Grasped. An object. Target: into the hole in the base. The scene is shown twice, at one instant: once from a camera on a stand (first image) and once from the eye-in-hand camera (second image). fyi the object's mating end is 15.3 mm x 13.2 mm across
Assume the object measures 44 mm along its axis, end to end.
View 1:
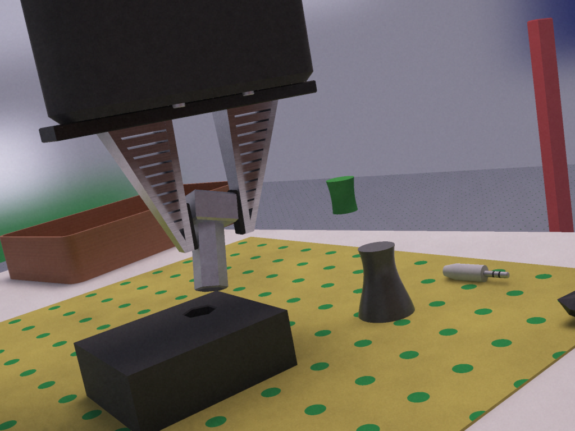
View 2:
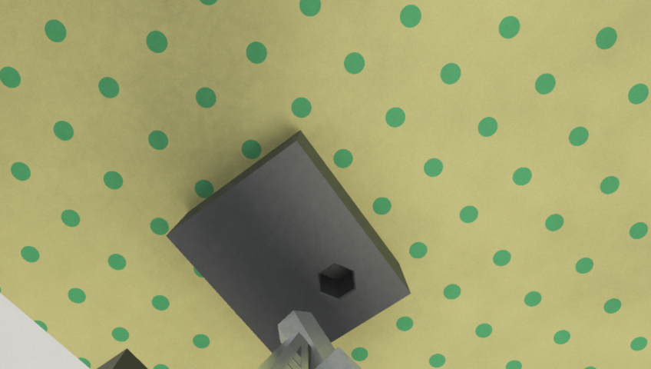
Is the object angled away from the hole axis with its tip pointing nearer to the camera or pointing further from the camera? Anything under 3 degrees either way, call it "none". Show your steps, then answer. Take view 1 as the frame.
If it were straight, the object would be seen about 75° from end-on
It's seen about 98° from end-on
Its back end leans 98 - 75 = 23° further from the camera, so its tip points nearer to the camera
Answer: nearer

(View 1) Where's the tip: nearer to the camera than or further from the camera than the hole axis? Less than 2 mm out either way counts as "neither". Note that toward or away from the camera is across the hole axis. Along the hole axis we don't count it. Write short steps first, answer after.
View 1: tip at [211, 289], hole at [199, 311]
View 2: tip at [295, 325], hole at [336, 282]
Let g be the gap along the axis, d the offset away from view 1's camera, and s the offset to the right in view 1
s ≈ 7.3 mm
In view 1 it looks 8.2 mm out along the axis: 0.96 g + 0.29 d = 8.2
In view 2 it looks -16.6 mm across the axis (right is positive): 0.99 d + 0.1 s = -16.6
Solving: g = 13.8 mm, d = -17.5 mm
Answer: nearer

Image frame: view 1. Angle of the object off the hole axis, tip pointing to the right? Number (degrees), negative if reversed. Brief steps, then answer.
Tip at [211, 289]
30 mm back along its center line: [207, 225]
If it were straight, that would be at [198, 225]
The difference has a component of 9.2 px to the right
At about 2.22 px/mm, that's 9.2 / 2.22 = 4.1 mm
Its back end leans asin(4.1 / 30) = 8° that way, so its tip points to the left
Answer: -8

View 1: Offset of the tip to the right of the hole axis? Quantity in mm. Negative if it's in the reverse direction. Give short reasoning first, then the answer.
Tip at [211, 289], hole at [199, 311]
Gap along the axis ≈ 13.9 mm
Pushed straight in, it lands at [217, 318]
Its miss has a component of 15.7 px to the right
Scale that way ≈ 2.16 px/mm
Offset = 15.7 / 2.16 = 7.3 mm
Answer: +7.3
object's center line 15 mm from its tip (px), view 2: [310, 352]
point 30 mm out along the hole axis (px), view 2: [339, 328]
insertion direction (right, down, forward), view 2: [-0.01, -0.28, 0.96]
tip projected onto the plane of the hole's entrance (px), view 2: [297, 304]

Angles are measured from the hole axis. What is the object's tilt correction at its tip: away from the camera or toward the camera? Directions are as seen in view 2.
The tip needs 4° away from the camera.

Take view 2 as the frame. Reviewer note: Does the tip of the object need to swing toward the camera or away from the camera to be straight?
The tip needs to swing 4° away from the camera.

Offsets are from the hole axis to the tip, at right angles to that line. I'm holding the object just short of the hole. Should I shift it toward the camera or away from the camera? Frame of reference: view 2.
I should shift it toward the camera.
